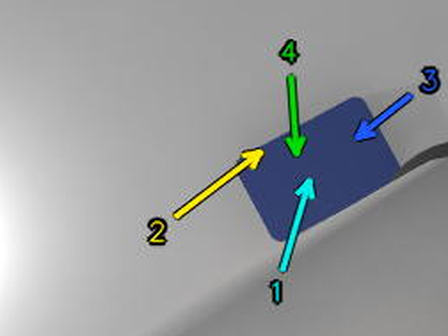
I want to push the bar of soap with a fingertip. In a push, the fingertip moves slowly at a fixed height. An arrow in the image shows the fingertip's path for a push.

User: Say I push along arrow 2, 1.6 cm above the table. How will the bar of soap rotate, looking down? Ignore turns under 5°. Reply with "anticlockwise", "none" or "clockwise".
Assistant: clockwise

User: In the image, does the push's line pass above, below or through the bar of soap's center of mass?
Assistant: Above it
